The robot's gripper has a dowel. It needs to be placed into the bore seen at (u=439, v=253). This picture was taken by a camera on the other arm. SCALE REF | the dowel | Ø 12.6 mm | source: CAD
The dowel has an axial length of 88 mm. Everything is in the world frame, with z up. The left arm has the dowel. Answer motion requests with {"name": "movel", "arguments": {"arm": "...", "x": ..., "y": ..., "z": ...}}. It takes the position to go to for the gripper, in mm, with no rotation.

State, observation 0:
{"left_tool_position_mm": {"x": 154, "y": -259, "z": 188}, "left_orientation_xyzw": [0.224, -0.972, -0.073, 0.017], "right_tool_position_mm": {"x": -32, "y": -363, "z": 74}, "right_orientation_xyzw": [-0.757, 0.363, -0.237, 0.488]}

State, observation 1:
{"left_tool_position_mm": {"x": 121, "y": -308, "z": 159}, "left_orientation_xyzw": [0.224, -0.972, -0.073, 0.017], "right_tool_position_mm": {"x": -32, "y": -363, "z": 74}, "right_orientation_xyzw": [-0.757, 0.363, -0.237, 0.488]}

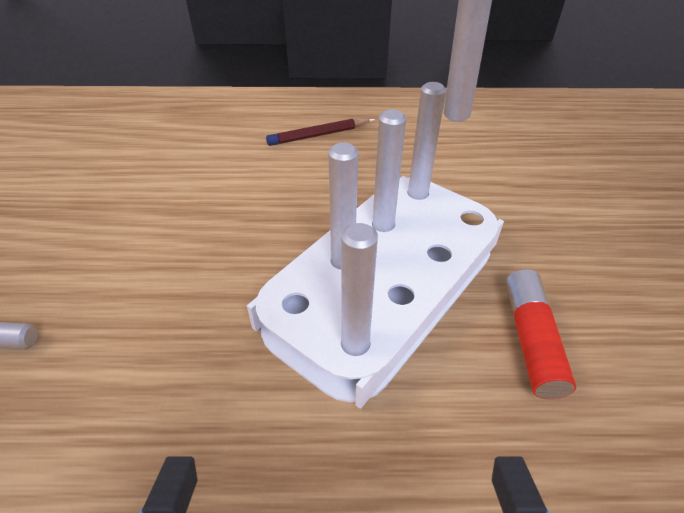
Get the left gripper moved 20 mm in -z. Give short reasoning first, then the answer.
Now at {"x": 121, "y": -308, "z": 159}
Move by {"x": 0, "y": 0, "z": -20}
x: 121 + 0 = 121
y: -308 + 0 = -308
z: 159 - 20 = 139
=> {"name": "movel", "arguments": {"arm": "left", "x": 121, "y": -308, "z": 139}}
